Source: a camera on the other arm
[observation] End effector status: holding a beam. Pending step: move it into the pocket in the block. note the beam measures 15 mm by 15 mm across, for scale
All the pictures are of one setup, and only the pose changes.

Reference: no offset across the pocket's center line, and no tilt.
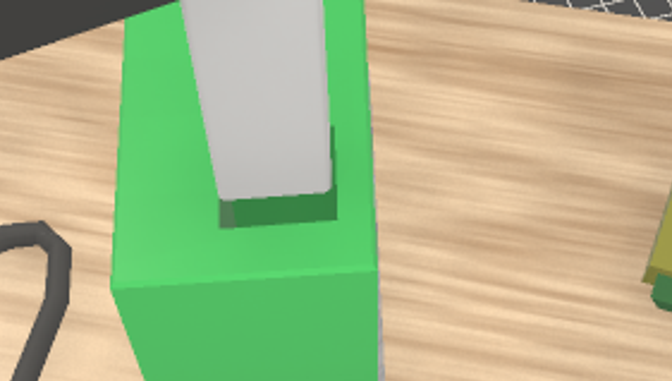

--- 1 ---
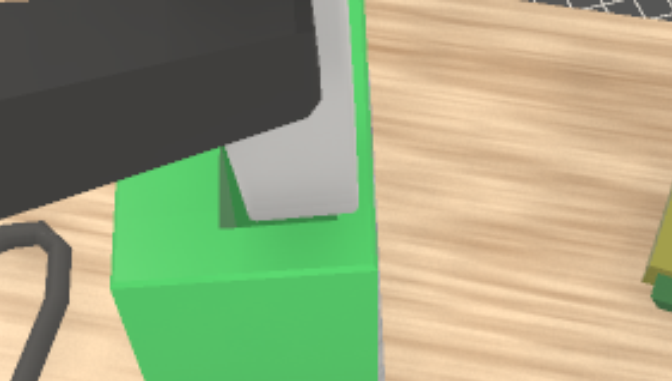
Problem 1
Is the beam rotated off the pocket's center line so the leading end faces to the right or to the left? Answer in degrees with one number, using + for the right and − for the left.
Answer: 3

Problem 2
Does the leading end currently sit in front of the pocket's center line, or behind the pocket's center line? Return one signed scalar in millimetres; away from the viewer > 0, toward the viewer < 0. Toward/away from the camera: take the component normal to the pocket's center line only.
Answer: -0.5

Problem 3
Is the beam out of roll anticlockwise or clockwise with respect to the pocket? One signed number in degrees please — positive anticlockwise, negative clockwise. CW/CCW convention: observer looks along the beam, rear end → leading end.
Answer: 0
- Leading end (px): (301, 162)
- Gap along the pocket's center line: 2.7 mm

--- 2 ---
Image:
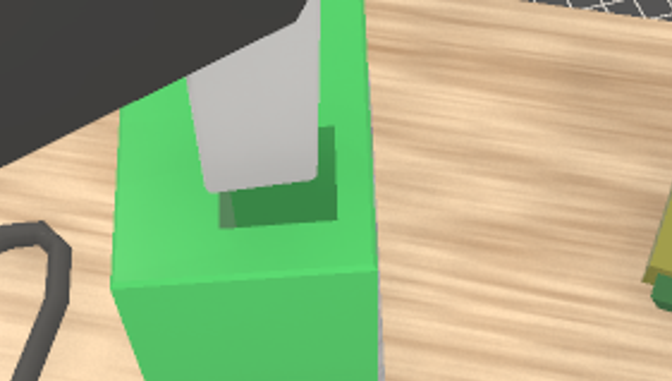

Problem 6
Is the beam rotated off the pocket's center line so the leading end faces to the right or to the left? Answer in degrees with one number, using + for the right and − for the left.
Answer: -2

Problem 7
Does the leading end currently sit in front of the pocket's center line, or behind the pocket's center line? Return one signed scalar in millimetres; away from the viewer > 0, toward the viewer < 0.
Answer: 1.7

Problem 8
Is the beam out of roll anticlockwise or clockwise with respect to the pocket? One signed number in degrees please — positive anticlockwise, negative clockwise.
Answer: 5
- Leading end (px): (255, 134)
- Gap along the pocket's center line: 6.6 mm

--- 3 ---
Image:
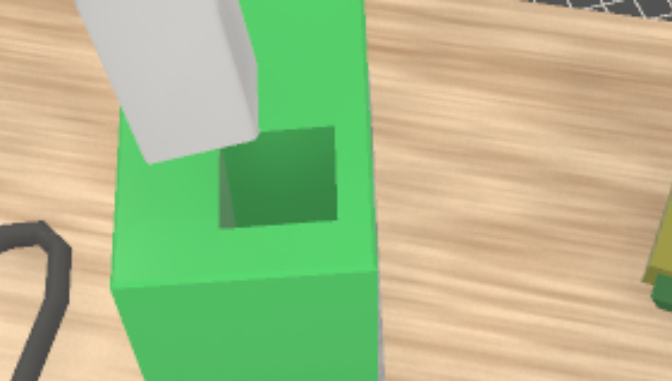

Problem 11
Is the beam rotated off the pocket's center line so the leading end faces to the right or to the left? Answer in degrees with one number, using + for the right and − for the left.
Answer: 8

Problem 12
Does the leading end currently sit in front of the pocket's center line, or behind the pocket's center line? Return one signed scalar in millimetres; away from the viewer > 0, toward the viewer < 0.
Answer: 1.4

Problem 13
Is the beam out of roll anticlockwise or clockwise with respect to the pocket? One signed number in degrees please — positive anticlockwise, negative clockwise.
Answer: 2
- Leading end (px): (201, 110)
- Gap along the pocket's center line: 13.0 mm

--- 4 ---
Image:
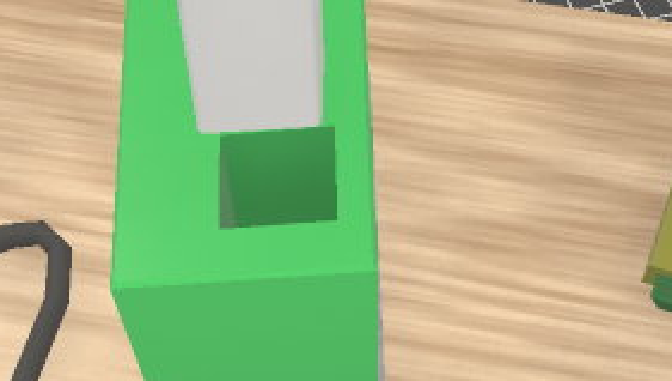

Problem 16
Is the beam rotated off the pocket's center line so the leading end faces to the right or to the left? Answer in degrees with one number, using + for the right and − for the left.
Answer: -1

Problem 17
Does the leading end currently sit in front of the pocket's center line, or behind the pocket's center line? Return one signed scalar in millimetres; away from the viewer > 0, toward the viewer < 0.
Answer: -1.9

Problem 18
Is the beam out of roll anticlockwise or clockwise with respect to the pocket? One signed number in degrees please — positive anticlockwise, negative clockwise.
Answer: -2
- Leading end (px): (261, 90)
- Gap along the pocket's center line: 17.5 mm

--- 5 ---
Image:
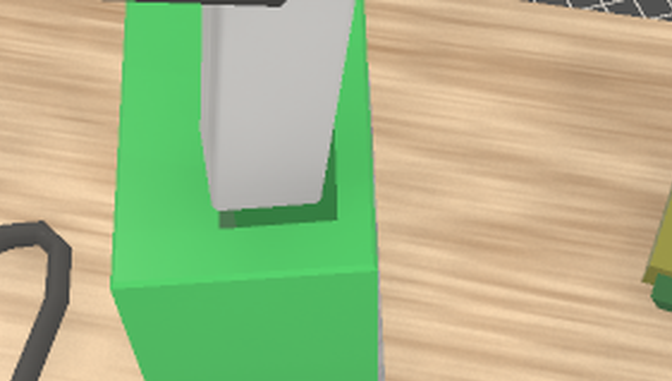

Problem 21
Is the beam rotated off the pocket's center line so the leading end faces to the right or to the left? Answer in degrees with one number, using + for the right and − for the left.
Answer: -9

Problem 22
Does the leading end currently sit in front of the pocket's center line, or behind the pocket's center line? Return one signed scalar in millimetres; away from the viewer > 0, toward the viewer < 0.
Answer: 1.5

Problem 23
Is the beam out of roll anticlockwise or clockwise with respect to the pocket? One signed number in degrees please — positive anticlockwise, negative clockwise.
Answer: 8
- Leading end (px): (259, 162)
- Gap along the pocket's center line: 1.6 mm
